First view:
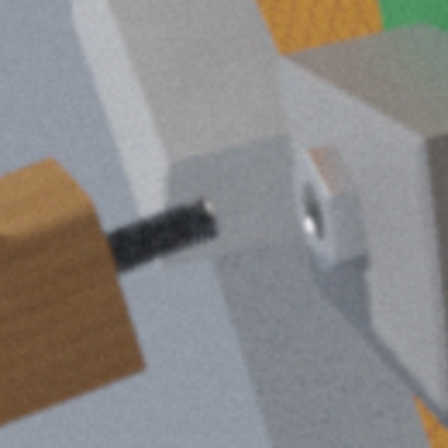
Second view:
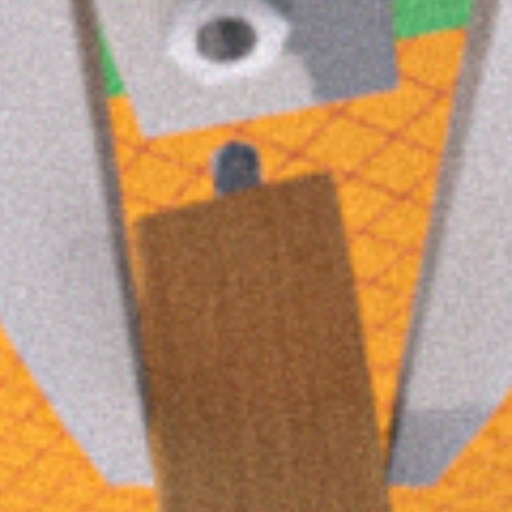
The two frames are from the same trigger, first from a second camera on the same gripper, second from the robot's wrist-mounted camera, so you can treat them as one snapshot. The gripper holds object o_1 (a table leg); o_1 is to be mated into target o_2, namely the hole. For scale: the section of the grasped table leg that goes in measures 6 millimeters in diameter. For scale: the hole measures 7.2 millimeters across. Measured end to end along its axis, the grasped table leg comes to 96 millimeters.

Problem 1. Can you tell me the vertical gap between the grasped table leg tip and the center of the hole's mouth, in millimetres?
11 mm
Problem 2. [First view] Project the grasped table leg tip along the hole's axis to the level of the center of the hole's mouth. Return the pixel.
[295, 194]
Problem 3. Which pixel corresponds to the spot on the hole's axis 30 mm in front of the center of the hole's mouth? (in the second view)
[231, 264]
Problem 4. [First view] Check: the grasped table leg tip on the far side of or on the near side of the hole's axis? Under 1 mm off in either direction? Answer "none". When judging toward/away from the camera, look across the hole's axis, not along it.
Far side
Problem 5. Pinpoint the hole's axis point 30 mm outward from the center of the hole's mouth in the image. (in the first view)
[72, 275]
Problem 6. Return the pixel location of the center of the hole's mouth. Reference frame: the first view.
[313, 212]
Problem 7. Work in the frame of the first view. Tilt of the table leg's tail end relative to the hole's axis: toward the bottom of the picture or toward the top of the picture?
Down
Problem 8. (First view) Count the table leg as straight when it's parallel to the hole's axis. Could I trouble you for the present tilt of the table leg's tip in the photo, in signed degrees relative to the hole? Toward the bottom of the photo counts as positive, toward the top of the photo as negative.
-6°
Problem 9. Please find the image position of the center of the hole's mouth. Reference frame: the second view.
[226, 41]
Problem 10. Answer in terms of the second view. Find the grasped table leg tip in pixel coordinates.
[235, 157]
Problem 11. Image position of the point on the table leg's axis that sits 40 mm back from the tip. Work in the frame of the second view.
[271, 446]
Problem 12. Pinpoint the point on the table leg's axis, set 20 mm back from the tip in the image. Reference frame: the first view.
[60, 274]
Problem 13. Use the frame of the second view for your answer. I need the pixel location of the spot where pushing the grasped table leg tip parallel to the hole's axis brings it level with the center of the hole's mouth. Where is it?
[233, 79]
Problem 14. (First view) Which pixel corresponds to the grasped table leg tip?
[211, 216]
